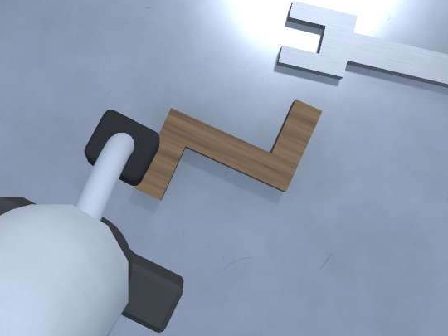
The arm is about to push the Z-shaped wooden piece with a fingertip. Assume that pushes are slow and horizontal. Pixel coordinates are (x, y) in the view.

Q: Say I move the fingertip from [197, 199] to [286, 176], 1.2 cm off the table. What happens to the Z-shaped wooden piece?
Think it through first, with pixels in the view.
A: In the view, it goes mostly right.
The center of mass is at [227, 150].
The push's line passes below the center of mass.
Pushing right, below the center of mass, turns it counterclockwise.
Answer: It slides, and turns counterclockwise by about 10° (seen from above).
